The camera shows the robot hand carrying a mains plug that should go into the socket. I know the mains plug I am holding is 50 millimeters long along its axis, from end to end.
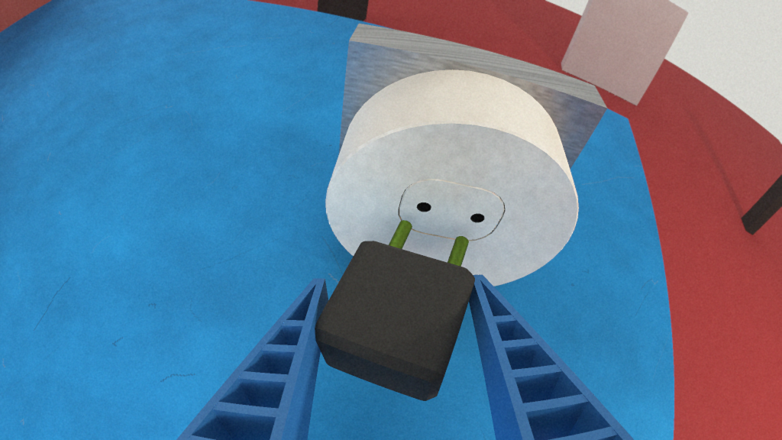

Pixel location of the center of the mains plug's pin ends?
(434,231)
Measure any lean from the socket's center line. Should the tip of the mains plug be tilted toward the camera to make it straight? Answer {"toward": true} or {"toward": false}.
{"toward": true}
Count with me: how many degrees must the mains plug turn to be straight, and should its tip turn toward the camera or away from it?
3 degrees, toward the camera.
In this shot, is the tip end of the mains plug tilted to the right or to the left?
It's tilted to the right.
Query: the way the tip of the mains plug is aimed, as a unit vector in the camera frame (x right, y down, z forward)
[0.36, -0.69, 0.62]
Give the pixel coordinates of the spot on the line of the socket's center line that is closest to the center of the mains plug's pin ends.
(450,234)
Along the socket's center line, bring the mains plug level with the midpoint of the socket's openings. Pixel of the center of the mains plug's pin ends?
(435,209)
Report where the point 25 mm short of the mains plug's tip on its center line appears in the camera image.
(407,294)
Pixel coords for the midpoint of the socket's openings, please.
(451,212)
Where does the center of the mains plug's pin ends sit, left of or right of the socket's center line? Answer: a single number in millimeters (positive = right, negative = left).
-5
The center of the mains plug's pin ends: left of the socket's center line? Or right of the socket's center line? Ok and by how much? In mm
5 mm left
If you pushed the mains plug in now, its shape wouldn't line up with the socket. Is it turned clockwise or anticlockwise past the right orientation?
It's turned anticlockwise past it.
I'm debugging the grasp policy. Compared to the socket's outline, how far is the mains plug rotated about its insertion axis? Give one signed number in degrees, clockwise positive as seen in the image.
-10°
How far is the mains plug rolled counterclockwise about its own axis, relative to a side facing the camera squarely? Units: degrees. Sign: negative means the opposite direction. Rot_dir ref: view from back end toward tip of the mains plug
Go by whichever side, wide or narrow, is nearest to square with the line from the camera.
10
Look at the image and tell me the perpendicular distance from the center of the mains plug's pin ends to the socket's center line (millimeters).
5
